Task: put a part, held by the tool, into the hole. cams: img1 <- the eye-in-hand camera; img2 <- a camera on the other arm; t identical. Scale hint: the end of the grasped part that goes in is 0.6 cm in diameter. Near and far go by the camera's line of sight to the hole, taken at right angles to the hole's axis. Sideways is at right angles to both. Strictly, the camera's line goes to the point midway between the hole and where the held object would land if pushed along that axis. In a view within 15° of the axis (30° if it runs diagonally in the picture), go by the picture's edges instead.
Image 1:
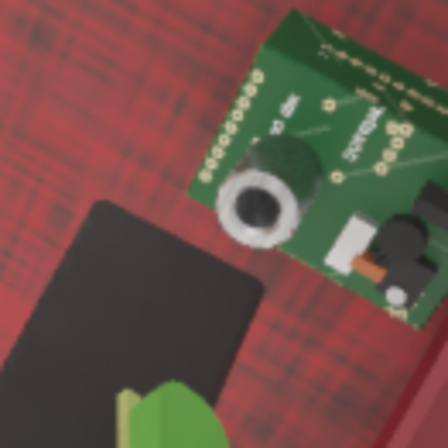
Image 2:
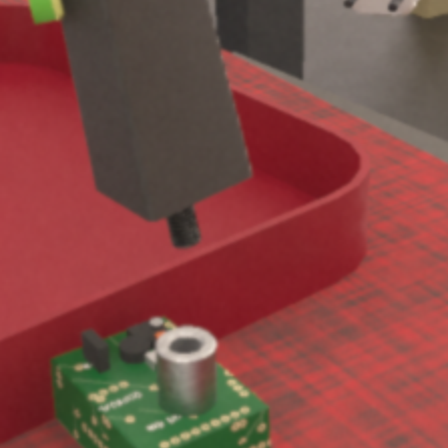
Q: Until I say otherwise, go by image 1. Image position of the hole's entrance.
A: (255,211)
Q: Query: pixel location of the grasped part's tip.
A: (164,269)
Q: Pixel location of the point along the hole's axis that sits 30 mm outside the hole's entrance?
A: (185,314)
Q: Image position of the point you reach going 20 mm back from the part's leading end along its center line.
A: (129,340)
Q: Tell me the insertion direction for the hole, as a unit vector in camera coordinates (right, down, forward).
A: [0.46, -0.48, 0.75]
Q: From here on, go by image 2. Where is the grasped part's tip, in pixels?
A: (186,241)
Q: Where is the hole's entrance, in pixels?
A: (185,342)
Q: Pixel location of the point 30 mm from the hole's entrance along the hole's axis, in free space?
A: (180,212)
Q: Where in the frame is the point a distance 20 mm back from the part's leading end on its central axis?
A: (165,148)
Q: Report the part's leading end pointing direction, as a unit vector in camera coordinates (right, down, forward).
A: [0.17, 0.90, 0.40]
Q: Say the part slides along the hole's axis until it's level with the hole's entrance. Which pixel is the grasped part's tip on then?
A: (190,358)
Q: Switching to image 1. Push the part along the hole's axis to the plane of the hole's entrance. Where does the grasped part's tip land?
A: (229,181)
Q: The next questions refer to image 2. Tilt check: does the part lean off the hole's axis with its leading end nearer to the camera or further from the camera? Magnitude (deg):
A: 1° nearer
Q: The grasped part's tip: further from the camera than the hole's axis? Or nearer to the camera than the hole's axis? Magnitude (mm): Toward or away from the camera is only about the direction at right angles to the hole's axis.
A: 6 mm nearer
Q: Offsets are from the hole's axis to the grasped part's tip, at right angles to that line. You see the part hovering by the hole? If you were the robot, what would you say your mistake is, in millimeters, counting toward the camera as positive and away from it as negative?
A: +6 mm
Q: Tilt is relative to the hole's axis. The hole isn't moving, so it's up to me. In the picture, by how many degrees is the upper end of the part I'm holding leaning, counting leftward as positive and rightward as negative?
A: 10°
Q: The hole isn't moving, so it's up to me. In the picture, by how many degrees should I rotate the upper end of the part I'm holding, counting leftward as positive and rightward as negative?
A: -10°
